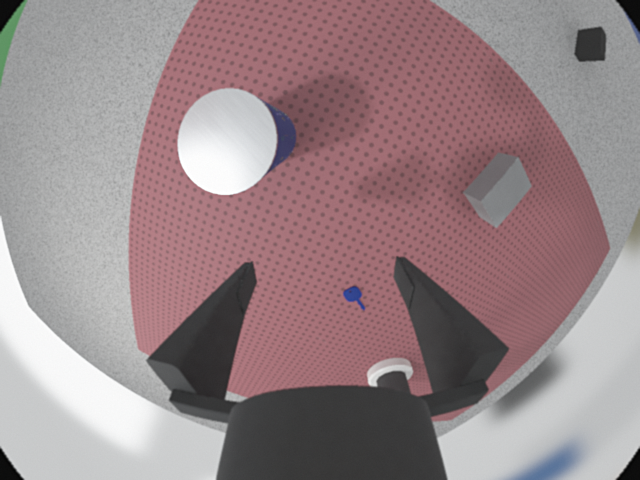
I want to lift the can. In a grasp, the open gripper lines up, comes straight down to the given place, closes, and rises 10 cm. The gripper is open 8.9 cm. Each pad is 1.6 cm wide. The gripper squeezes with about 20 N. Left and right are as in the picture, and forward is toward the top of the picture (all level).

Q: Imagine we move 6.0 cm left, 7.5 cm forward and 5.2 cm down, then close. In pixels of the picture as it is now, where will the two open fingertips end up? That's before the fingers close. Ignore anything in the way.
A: (193, 153) and (302, 139)

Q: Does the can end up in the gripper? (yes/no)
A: yes

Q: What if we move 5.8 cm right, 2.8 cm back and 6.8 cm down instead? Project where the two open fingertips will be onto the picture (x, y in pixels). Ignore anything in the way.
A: (337, 257) and (425, 253)

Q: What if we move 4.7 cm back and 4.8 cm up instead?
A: (252, 375) and (398, 371)

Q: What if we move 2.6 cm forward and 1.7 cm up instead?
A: (241, 247) and (409, 241)

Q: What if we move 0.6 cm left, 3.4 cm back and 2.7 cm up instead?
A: (245, 338) and (386, 335)

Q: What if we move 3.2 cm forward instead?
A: (248, 225) and (401, 219)

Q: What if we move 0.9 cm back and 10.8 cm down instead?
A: (280, 223) and (364, 220)

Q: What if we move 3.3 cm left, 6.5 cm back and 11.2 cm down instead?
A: (257, 266) and (332, 264)

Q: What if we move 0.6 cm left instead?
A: (246, 271) and (385, 267)
